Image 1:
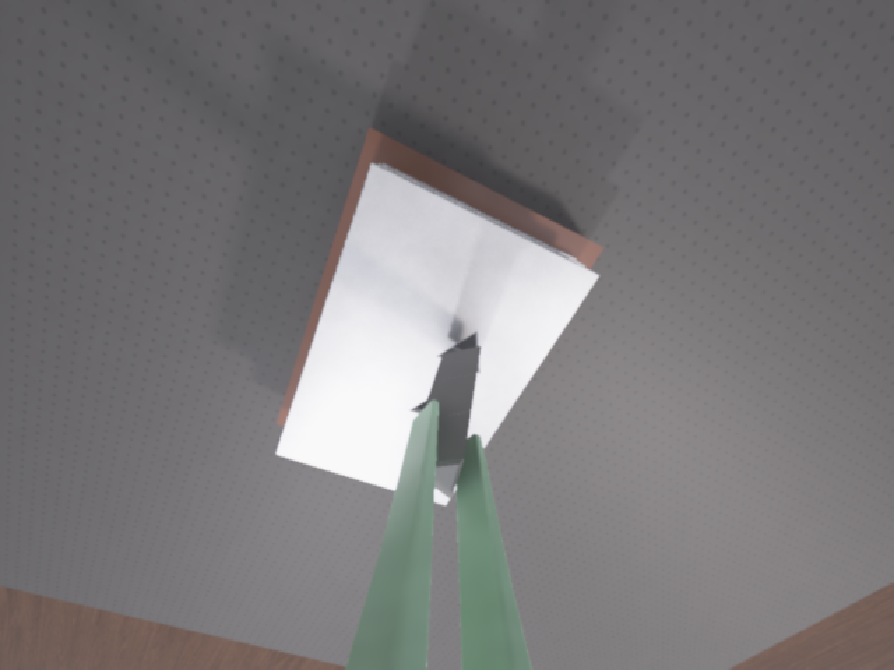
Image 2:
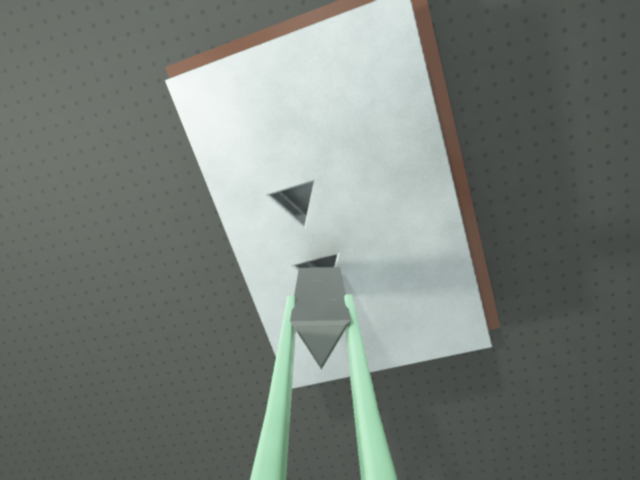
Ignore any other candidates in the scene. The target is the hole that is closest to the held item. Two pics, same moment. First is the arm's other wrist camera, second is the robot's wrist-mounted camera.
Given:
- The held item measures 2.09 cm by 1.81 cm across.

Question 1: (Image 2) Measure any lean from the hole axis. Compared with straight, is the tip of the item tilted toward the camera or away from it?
The tip is tilted 9° away from the camera.
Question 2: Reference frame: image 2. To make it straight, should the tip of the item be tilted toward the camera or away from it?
The tip should be tilted 9° toward the camera.
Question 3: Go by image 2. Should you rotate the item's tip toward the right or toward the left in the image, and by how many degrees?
Toward the right, 4°
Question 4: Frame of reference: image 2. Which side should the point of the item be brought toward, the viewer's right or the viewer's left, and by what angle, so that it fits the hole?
The viewer's right, 4°
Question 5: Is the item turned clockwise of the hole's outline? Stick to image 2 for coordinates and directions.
Yes.
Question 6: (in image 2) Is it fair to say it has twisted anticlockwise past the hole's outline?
No
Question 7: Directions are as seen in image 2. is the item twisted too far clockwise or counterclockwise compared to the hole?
clockwise
